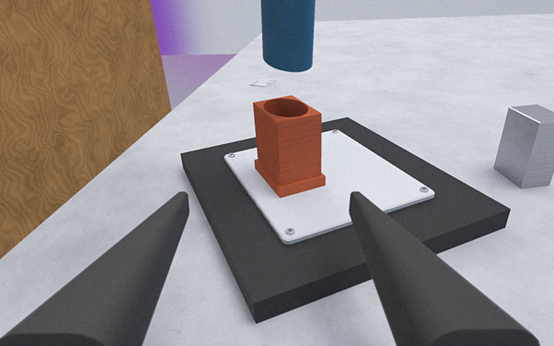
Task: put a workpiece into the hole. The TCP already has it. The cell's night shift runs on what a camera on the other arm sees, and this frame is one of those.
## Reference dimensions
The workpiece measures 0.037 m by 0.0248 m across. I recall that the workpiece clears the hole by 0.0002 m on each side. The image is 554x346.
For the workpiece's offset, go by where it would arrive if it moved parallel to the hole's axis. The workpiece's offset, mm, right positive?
2.2 mm
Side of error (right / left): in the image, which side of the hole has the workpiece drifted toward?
Right
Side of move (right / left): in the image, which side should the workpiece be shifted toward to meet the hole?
Left
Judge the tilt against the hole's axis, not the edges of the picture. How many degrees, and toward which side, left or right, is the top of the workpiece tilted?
2 degrees, right
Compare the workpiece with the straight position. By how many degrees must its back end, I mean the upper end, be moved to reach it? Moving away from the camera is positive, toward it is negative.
+8°
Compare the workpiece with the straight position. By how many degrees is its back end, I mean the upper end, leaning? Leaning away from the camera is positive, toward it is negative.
-8°
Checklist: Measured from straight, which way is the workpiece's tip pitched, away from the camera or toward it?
The tip is pitched 8° away from the camera.
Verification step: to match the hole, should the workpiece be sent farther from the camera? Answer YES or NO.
YES
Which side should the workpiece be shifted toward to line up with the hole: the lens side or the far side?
the far side
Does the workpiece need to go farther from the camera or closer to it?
Farther from the camera, by 8.8 mm.
